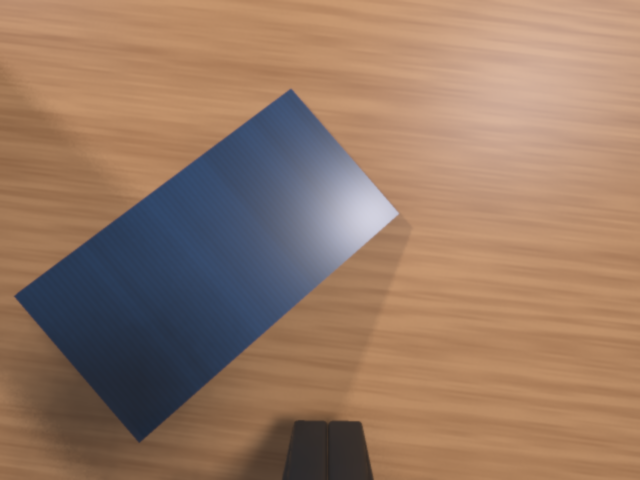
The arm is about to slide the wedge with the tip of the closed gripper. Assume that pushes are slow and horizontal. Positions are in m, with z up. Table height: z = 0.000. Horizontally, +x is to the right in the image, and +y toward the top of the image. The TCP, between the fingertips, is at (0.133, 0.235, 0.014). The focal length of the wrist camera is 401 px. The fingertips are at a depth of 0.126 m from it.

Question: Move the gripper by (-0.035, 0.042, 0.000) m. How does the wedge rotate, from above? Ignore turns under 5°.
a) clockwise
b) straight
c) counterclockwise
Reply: b
